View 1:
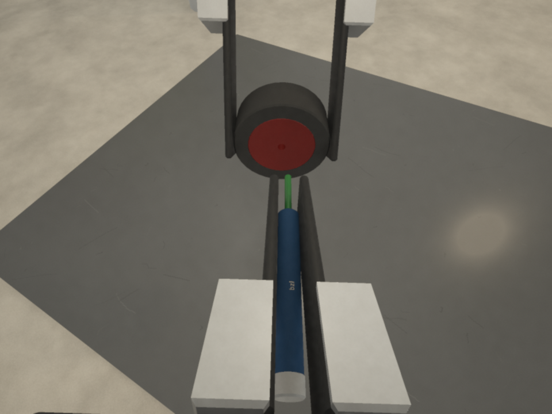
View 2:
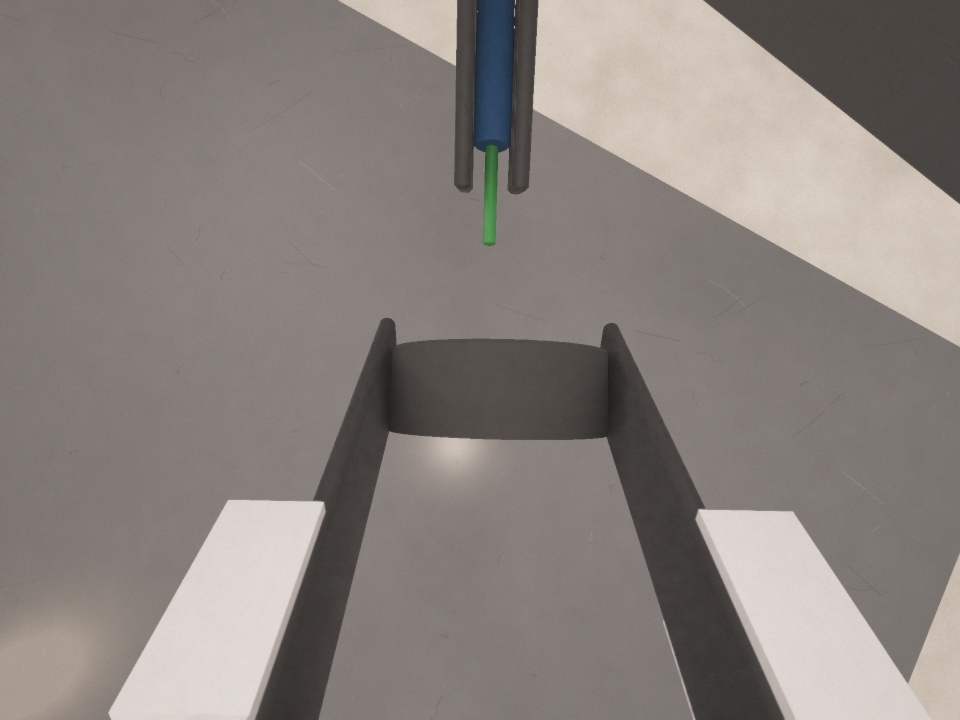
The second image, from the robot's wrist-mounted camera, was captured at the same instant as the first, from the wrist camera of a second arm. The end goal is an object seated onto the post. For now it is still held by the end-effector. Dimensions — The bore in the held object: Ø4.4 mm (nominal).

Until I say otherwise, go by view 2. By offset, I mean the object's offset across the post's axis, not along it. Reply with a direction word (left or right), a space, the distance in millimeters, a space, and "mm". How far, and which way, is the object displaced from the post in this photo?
right 3.3 mm
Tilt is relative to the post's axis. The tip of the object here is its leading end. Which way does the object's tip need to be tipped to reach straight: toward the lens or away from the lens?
Toward the lens, by 4°.
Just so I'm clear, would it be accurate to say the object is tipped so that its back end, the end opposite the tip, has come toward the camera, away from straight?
Yes
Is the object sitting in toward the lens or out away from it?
out
